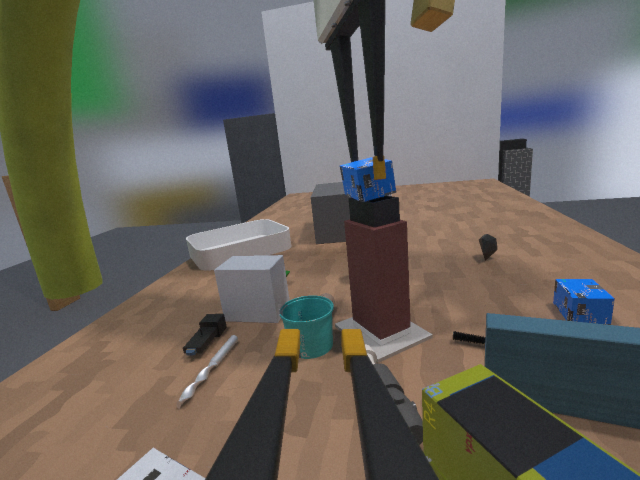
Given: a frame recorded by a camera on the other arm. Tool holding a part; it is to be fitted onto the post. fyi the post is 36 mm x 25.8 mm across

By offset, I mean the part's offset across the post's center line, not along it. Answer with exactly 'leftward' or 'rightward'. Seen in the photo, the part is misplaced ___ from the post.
leftward
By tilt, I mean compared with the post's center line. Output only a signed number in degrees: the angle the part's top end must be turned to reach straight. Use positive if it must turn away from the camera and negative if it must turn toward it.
4
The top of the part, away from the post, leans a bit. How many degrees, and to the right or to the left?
5° to the left
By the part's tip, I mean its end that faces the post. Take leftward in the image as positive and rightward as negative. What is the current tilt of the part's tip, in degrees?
-5°
